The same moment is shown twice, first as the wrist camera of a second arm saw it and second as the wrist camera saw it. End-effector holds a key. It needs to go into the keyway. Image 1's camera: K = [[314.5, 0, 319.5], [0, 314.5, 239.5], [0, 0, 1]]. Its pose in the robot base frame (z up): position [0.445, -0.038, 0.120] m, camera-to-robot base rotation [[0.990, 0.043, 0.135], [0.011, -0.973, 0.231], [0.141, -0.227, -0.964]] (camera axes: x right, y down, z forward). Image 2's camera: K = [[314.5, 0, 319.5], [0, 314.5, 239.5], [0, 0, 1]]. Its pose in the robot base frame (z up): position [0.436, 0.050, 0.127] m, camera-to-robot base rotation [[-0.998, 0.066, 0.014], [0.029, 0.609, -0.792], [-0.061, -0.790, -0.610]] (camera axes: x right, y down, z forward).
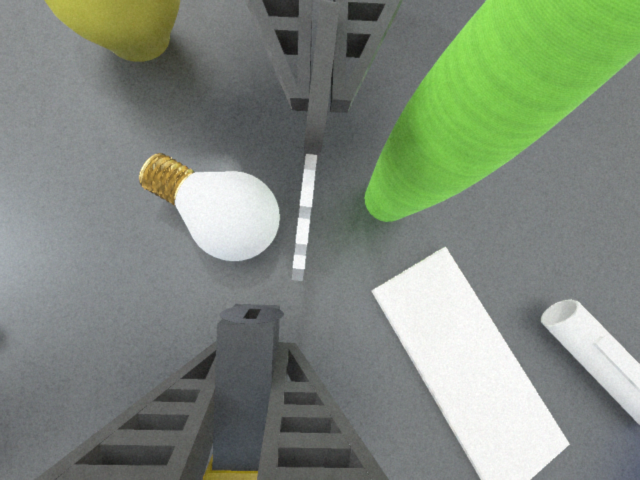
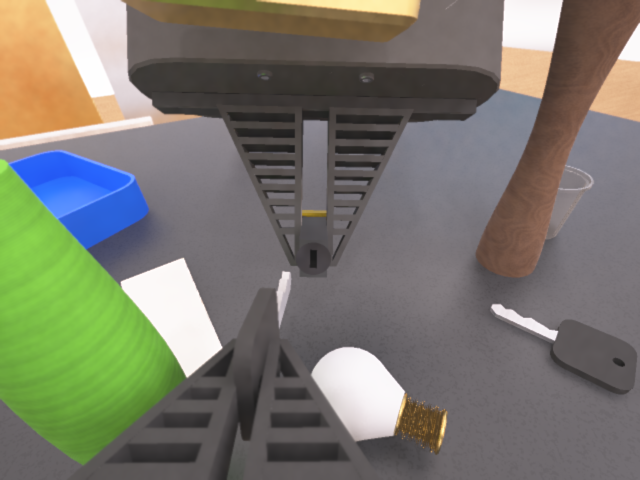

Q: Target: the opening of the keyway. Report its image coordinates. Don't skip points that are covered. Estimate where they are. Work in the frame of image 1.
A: [252, 313]
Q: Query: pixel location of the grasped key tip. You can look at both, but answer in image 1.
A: [297, 279]
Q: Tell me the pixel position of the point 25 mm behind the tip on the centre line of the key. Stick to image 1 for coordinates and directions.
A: [310, 166]
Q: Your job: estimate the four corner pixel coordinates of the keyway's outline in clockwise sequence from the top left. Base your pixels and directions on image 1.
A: [249, 308], [261, 309], [256, 319], [242, 318]
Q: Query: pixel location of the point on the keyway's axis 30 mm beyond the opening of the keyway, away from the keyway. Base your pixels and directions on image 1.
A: [258, 169]
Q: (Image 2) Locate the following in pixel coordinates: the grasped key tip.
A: [287, 276]
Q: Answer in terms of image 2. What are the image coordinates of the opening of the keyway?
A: [313, 259]
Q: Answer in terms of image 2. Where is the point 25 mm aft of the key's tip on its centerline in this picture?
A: [274, 318]
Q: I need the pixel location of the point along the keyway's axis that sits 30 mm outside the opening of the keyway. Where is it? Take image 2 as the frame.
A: [312, 303]
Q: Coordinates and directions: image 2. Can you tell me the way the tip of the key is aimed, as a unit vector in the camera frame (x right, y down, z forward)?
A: [0.06, -0.36, 0.93]
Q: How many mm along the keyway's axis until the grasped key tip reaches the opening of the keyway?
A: 6.9 mm
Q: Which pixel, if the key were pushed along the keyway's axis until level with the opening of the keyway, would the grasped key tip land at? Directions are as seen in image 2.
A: [289, 267]
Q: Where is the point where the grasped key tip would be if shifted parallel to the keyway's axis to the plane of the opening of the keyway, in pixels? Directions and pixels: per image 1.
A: [295, 310]
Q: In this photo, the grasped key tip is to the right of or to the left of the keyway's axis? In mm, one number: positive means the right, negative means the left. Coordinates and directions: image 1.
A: 9.2
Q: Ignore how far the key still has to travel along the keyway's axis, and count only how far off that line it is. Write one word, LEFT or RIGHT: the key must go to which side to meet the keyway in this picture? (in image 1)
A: LEFT
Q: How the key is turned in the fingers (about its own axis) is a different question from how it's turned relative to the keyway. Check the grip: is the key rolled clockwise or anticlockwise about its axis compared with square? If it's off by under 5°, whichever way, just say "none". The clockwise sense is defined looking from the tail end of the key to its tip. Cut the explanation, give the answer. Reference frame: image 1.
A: none
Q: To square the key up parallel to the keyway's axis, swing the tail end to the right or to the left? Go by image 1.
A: left
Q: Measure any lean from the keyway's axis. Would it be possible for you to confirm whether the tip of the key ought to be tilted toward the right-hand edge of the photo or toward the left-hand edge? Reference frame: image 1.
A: It ought to be tilted toward the right-hand edge.
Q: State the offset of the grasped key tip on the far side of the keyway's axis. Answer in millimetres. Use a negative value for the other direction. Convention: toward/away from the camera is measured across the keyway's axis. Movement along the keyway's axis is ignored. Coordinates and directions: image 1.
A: 2.9
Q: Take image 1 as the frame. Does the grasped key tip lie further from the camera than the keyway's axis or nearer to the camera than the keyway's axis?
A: further
